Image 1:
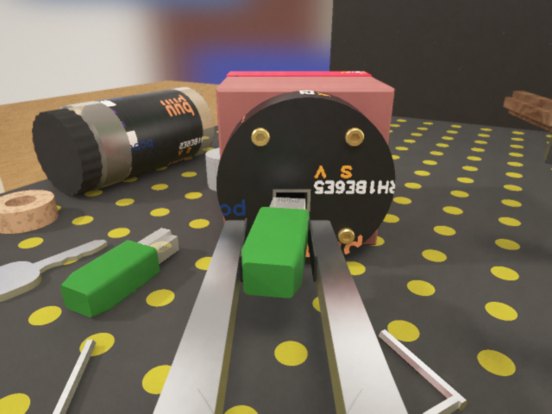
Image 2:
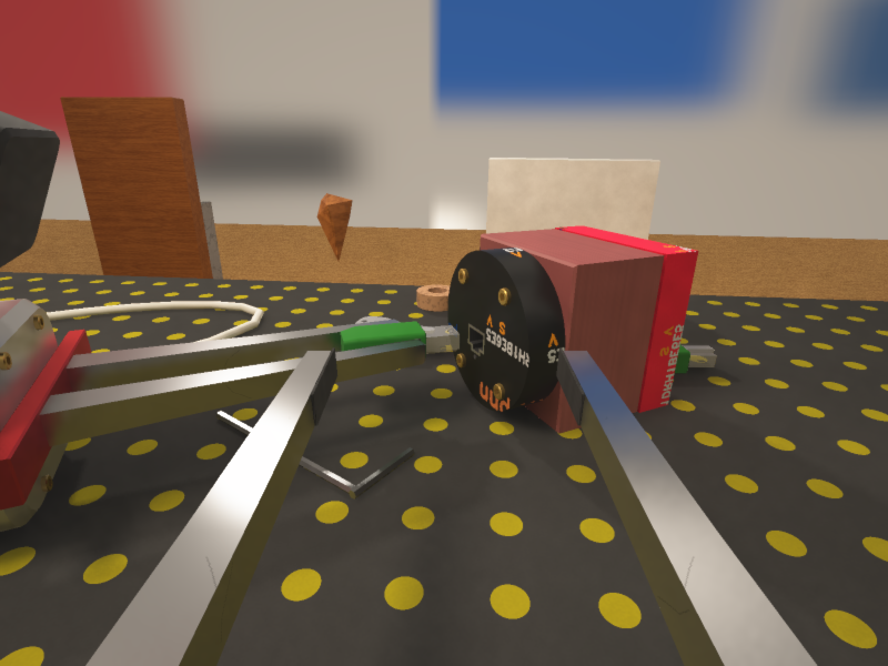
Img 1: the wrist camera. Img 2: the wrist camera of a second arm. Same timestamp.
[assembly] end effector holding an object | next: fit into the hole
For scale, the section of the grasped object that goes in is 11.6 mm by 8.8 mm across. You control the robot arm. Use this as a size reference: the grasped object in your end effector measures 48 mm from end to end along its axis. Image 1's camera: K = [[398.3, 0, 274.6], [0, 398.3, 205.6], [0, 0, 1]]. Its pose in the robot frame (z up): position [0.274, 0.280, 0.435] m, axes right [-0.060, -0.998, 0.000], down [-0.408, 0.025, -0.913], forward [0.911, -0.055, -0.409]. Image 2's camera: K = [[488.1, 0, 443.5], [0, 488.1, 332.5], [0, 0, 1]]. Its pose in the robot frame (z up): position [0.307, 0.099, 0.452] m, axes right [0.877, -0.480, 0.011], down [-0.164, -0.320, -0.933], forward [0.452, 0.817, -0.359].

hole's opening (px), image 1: [291, 200]
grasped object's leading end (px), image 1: [289, 206]
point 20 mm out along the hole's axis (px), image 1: [293, 224]
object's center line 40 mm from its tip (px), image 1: [272, 264]
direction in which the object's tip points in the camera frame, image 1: [0.15, -0.40, 0.91]
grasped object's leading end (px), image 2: [455, 336]
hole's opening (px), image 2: [476, 338]
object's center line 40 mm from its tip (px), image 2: [361, 345]
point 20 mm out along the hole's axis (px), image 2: [434, 345]
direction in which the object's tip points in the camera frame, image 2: [0.96, -0.09, 0.28]
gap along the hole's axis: 9.4 mm
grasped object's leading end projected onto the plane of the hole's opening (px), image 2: [474, 333]
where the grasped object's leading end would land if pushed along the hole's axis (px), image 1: [288, 196]

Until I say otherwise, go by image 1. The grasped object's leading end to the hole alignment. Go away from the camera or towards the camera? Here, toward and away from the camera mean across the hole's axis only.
away

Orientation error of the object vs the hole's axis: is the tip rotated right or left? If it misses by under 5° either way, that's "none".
right

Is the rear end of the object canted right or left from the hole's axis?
left

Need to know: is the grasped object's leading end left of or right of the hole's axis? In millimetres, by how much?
left, 1.1 mm

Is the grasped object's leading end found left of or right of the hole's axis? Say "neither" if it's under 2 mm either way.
neither

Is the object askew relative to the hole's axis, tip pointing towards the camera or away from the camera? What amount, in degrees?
away, 1.3°

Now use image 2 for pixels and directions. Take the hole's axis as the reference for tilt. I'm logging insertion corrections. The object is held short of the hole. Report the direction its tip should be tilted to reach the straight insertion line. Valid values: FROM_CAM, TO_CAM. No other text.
FROM_CAM

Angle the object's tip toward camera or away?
away
